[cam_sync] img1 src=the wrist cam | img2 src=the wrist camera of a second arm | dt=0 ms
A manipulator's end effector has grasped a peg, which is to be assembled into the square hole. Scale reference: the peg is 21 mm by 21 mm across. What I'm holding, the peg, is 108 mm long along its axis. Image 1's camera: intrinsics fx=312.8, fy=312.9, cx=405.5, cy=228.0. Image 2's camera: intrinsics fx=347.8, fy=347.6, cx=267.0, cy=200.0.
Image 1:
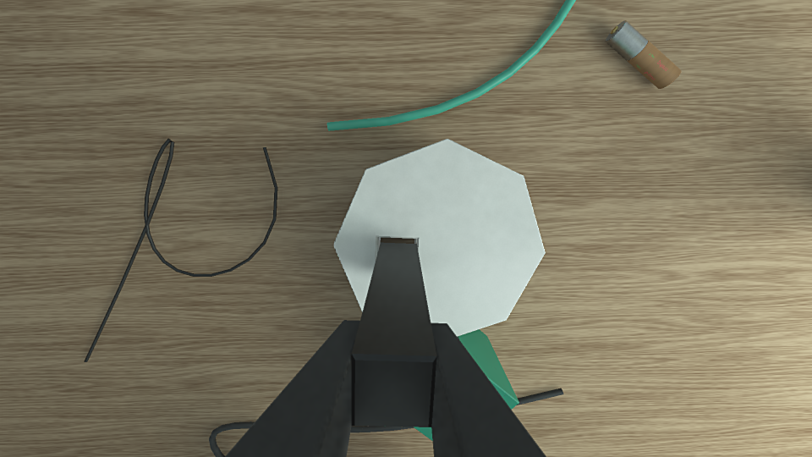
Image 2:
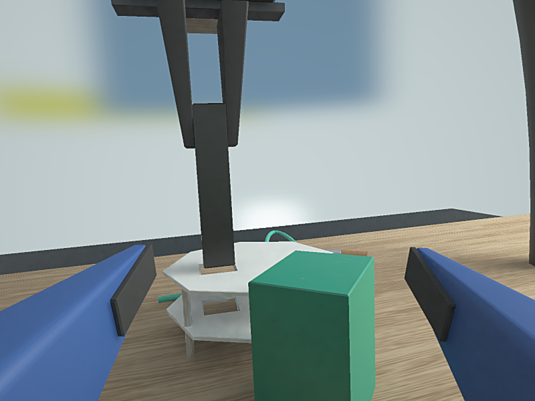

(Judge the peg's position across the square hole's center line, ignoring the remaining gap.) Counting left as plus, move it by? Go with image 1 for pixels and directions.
0.9 mm
